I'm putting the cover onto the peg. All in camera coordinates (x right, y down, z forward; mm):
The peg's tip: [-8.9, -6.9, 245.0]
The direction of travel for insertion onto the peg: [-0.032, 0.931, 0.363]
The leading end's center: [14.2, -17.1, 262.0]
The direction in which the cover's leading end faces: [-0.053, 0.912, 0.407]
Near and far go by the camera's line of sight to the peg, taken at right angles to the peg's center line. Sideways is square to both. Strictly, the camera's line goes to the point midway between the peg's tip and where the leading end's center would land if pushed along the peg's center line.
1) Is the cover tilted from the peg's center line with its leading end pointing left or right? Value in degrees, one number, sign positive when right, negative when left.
-1
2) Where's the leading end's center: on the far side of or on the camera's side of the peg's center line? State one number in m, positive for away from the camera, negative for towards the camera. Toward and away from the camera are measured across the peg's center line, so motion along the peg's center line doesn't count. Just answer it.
0.0200
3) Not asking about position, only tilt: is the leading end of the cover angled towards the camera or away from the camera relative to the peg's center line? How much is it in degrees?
away, 3°
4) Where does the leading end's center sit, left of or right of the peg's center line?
right
